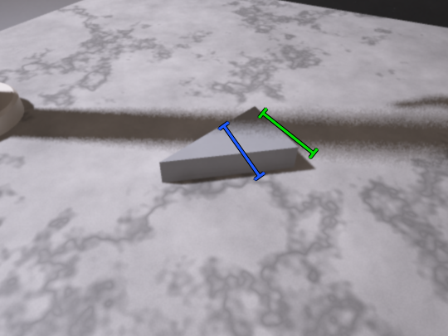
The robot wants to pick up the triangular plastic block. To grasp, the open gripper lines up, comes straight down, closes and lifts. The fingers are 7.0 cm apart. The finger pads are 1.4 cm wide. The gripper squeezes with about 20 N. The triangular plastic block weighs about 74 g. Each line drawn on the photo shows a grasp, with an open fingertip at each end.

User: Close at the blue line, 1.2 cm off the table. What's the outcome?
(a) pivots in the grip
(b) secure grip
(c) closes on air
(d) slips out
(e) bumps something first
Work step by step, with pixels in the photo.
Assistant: Open fingertips: [223, 125] and [259, 176]
Way in: clear.
The fingers overlap it by 1.1 cm from their tips.
Width at the pads: 4.7 cm
Once gripped, the pads press on it about 15° from head-on.
Weight: about 74 g
Center of mass: [238, 146], 0.1 cm horizontally from the middle of where it's gripped
The pads can hold that.
Answer: b
